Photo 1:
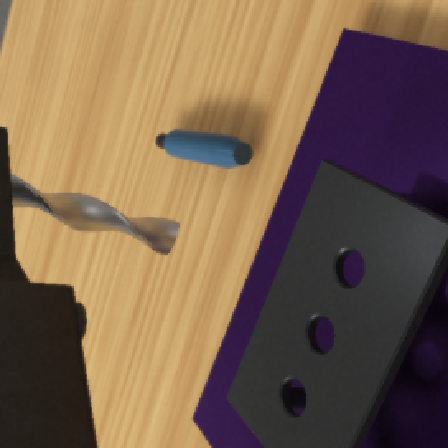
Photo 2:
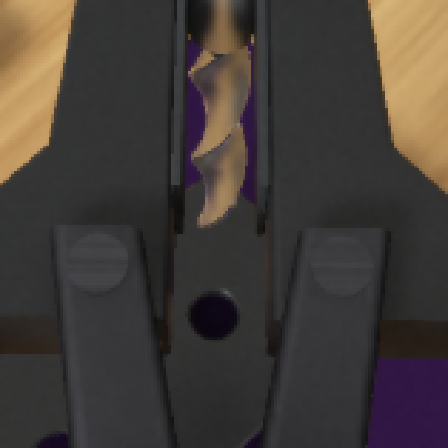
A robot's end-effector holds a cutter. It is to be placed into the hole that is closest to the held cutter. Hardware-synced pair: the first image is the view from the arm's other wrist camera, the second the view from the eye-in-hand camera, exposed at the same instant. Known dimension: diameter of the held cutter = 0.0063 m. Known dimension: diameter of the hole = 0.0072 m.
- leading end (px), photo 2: (217, 210)
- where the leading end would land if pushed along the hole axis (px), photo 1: (349, 266)
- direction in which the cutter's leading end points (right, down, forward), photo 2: [-0.01, 0.64, 0.77]
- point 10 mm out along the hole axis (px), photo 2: (214, 291)
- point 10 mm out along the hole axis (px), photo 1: (305, 260)
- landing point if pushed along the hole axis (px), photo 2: (216, 312)
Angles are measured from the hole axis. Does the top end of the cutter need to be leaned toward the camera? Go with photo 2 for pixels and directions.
Yes
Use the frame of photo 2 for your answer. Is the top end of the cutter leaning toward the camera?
No
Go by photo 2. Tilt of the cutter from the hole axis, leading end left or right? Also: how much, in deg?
0°
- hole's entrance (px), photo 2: (214, 313)
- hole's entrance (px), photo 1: (348, 267)
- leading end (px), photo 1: (172, 238)
